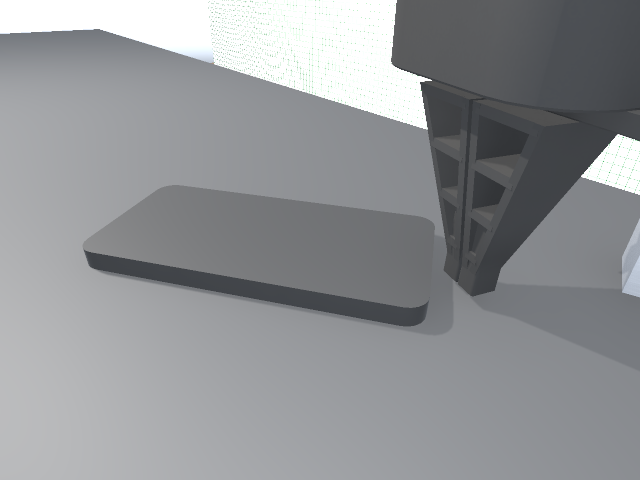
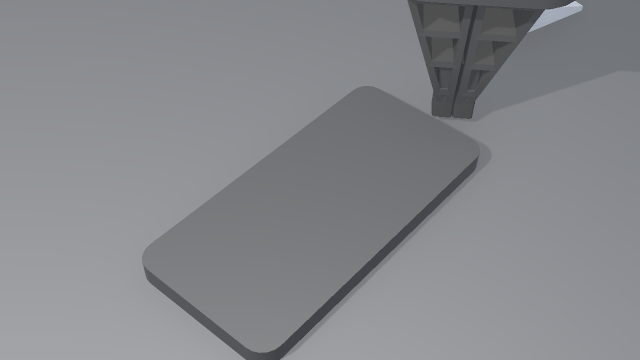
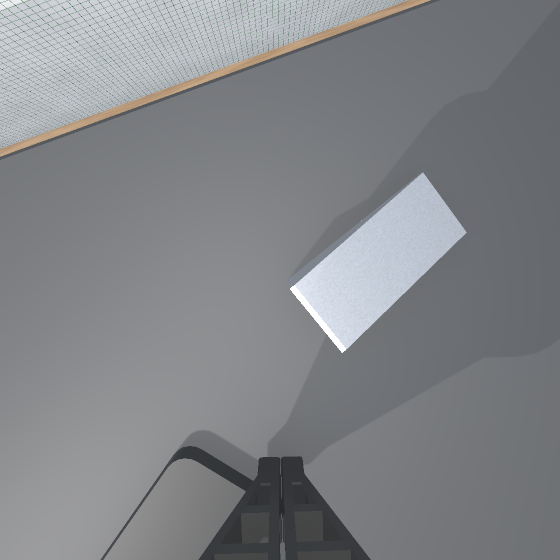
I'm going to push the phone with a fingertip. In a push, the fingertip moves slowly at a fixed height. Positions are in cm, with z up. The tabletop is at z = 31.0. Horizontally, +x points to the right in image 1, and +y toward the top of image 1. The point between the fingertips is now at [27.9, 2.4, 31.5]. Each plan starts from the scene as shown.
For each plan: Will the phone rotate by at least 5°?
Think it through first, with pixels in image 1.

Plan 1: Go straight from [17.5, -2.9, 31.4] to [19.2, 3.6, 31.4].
Center of mass: [267, 240]
Path: [173, 383] to [258, 261]
Looking along the push, its line passes 0.2 cm right of the center of mass.
That leaves almost no lever to turn it.
Answer: No

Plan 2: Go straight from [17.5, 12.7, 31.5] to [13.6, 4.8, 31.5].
Center of mass: [267, 240]
Path: [248, 176] to [137, 244]
Looking along the push, its line passes 5.0 cm right of the center of mass.
Pushing on the right turns it counterclockwise.
Answer: Yes

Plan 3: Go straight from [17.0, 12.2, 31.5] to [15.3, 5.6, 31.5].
Center of mass: [267, 240]
Path: [239, 179] to [179, 235]
Looking along the push, its line passes 4.1 cm right of the center of mass.
Pushing on the right turns it counterclockwise.
Answer: Yes

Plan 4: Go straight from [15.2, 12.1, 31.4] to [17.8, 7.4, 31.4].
Center of mass: [267, 240]
Path: [208, 181] to [239, 219]
Looking along the push, its line passes 0.4 cm right of the center of mass.
The fingertip meets that side 44° from head-on, so it slides along it, and the force ends up right of the center of mass.
That turns it counterclockwise.
Answer: Yes

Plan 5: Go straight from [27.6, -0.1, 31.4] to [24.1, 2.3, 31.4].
Center of mass: [267, 240]
Path: [479, 321] to [374, 280]
Looking along the push, its line passes 0.2 cm right of the center of mass.
That leaves almost no lever to turn it.
Answer: No

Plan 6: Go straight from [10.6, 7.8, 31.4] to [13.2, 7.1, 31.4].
Center of mass: [267, 240]
Path: [99, 214] to [145, 221]
Looking along the push, its line passes 0.1 cm left of the center of mass.
That leaves almost no lever to turn it.
Answer: No
